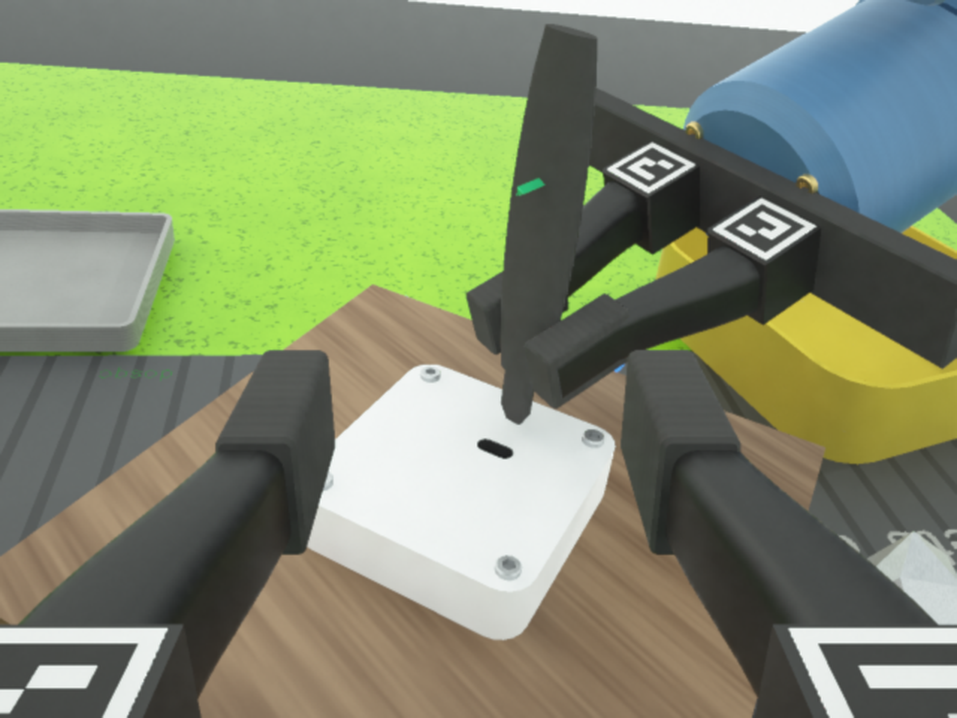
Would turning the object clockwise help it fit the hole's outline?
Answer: No.
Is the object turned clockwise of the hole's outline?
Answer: Yes.
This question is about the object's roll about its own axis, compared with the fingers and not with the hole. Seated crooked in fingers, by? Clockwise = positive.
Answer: -16°
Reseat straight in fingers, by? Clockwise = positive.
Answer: +16°
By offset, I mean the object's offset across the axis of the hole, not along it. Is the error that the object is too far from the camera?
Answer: Yes
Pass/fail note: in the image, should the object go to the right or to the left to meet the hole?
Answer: To the left
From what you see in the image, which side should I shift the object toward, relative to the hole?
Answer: The left
